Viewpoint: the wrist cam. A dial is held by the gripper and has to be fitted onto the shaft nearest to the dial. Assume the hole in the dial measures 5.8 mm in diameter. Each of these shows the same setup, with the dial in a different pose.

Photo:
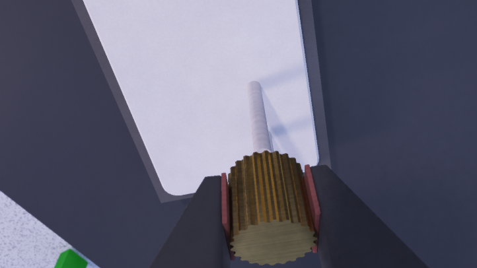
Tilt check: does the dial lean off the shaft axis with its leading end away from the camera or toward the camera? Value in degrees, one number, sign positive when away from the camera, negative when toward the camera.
-11
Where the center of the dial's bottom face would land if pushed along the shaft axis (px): (261, 147)

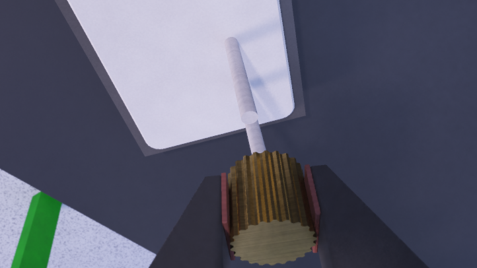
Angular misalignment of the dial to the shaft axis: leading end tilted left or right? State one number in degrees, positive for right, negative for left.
6
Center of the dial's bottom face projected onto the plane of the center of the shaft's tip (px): (249, 114)

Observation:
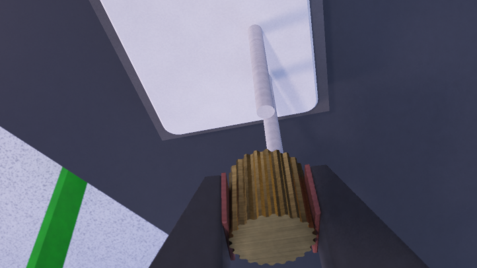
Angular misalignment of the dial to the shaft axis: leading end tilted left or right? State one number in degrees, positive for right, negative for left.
1
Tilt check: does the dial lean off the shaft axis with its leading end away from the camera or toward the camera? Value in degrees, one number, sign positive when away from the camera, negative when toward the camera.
6
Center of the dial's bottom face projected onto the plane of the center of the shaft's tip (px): (259, 119)
